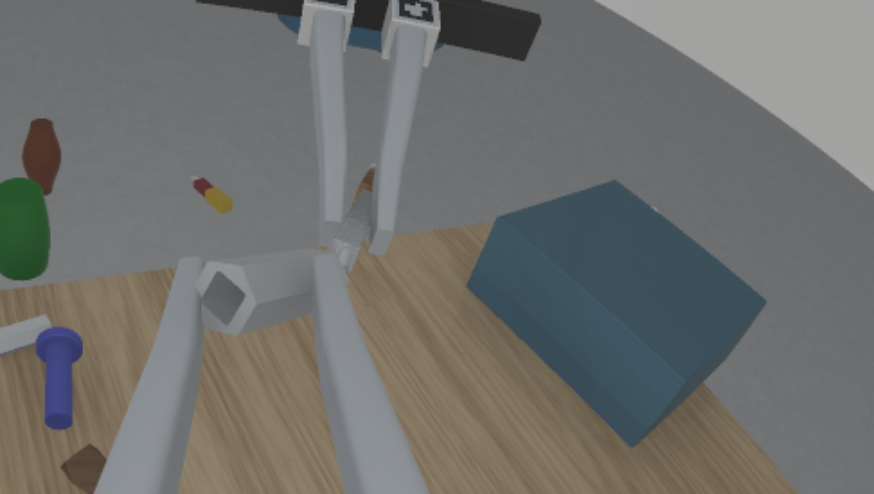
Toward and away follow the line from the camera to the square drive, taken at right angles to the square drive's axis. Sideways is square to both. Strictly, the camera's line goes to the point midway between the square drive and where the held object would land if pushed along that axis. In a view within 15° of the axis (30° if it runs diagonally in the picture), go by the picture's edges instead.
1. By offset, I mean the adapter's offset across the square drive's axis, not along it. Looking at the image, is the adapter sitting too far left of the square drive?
Yes

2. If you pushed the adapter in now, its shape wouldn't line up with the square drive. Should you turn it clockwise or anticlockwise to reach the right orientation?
Turn it anticlockwise.

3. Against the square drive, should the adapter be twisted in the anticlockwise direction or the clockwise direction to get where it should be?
anticlockwise

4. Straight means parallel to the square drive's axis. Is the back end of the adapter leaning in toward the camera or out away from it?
toward

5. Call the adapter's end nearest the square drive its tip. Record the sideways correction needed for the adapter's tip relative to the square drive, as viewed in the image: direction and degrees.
Left, 21°
